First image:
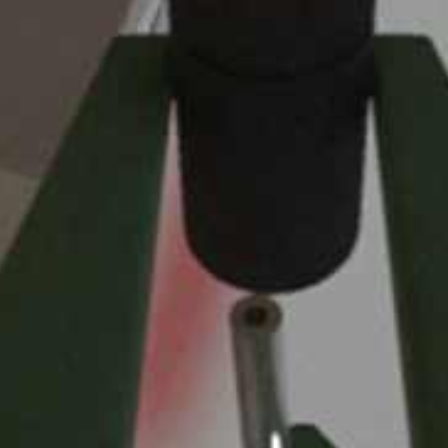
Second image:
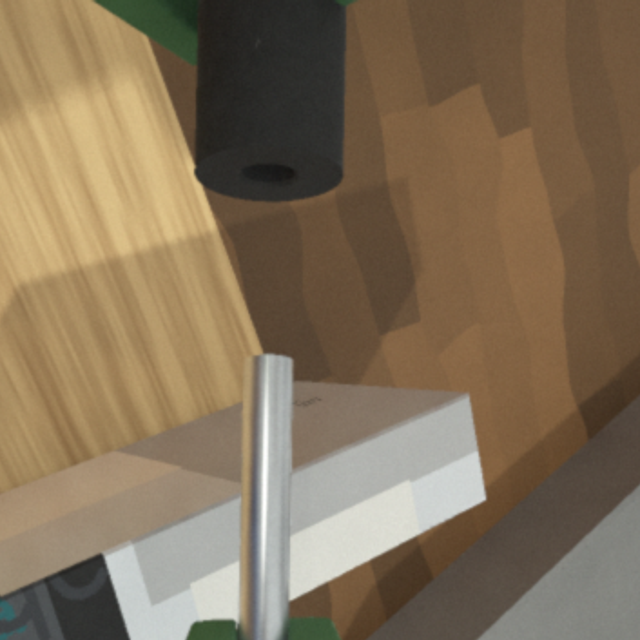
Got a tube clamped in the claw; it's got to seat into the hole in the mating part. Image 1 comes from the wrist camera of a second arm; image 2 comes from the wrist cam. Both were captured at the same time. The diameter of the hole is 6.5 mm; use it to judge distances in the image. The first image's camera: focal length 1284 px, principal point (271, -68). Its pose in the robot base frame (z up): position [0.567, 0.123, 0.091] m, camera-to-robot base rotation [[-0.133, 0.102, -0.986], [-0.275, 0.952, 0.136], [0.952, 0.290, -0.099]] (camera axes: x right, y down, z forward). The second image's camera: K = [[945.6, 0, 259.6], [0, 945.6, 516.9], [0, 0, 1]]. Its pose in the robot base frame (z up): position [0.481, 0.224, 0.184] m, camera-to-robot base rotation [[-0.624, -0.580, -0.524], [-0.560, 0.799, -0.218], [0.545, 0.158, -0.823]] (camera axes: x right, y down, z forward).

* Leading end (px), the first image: (255, 316)
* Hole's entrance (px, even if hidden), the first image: (271, 218)
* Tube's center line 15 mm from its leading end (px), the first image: (261, 393)
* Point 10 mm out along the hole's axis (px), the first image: (271, 278)
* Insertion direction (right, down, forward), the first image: [0.00, -0.76, -0.65]
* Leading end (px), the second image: (268, 360)
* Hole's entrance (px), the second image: (268, 176)
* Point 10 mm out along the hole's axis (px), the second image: (266, 260)
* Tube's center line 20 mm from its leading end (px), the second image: (265, 526)
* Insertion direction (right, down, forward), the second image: [0.02, -1.00, 0.01]
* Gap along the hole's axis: 21.2 mm
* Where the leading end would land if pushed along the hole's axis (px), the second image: (272, 186)
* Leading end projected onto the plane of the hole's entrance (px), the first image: (253, 195)
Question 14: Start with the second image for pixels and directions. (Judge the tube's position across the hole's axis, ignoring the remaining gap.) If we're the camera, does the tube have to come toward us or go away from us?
toward us
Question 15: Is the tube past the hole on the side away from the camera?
Yes
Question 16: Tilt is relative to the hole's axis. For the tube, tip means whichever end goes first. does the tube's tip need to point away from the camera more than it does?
no
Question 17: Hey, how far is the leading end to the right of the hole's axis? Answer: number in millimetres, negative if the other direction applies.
0.4
